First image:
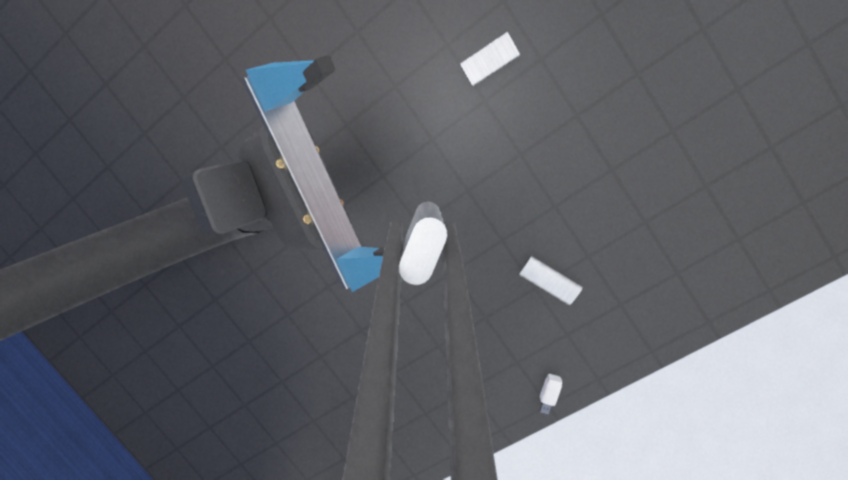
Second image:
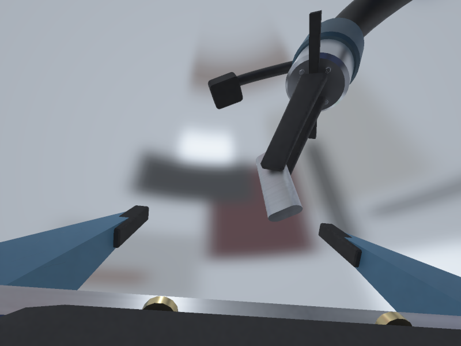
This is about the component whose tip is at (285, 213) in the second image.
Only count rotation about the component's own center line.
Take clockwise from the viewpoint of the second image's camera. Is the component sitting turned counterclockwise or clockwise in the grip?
counterclockwise
